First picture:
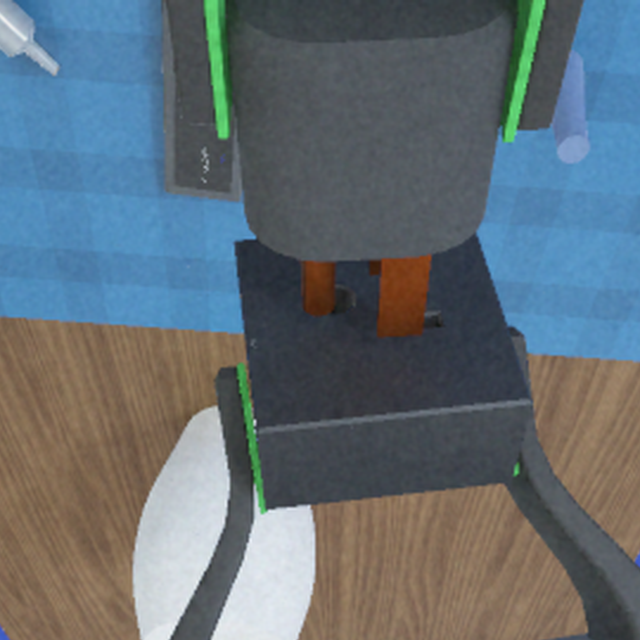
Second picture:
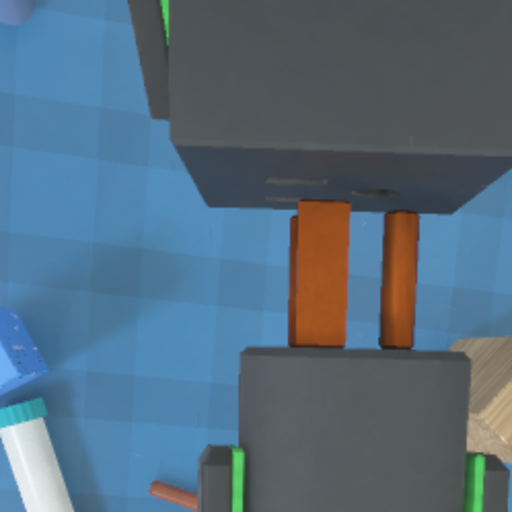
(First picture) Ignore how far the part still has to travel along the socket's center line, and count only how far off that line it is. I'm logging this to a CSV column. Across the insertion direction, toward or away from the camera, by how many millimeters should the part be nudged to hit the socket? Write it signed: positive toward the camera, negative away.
-5.5

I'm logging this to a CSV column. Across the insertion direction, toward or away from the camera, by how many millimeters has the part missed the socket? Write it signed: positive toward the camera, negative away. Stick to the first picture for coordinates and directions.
5.5

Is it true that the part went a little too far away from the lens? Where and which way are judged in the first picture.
No

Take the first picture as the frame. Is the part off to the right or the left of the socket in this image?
The left

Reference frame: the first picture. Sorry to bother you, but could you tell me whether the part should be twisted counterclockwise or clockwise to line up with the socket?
Counterclockwise
